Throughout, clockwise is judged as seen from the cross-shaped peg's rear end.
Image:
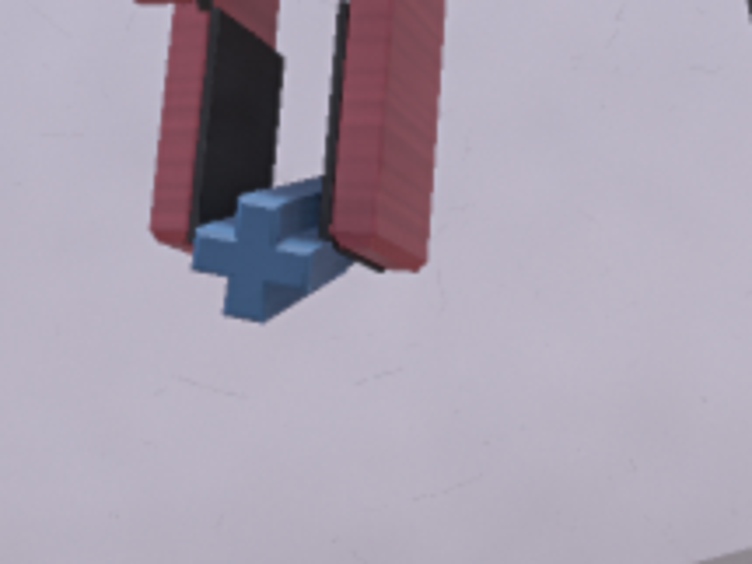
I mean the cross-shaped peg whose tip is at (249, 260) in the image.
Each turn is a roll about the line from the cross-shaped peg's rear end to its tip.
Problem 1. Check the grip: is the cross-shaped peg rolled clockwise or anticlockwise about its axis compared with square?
Anticlockwise
